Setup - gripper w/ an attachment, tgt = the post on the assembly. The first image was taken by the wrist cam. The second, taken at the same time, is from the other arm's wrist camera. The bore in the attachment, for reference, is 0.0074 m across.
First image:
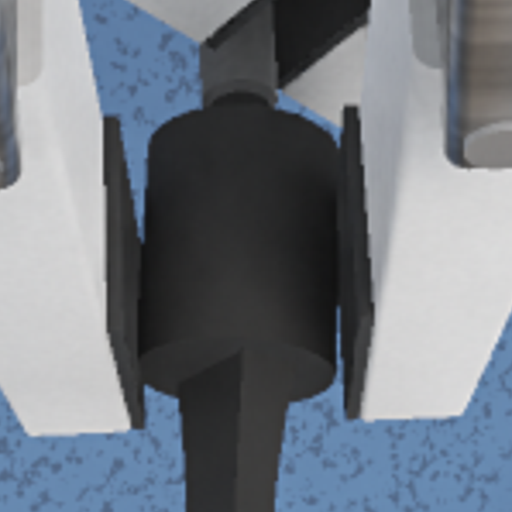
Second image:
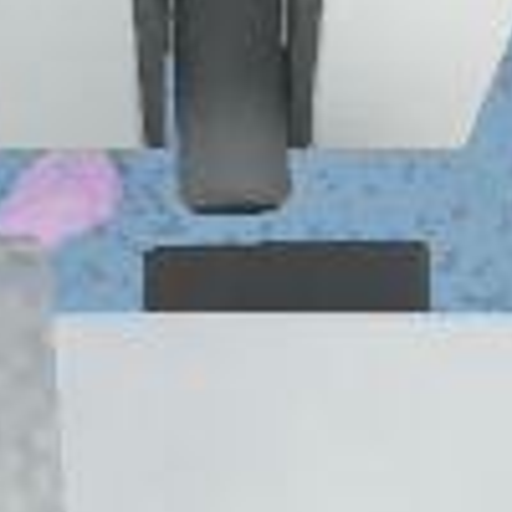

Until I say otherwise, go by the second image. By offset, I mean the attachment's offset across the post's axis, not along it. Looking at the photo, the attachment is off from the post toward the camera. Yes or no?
No
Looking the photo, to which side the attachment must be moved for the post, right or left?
Left
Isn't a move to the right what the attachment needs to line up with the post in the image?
No
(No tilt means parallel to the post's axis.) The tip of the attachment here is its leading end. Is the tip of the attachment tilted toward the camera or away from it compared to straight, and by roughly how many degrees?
Toward the camera, 6°
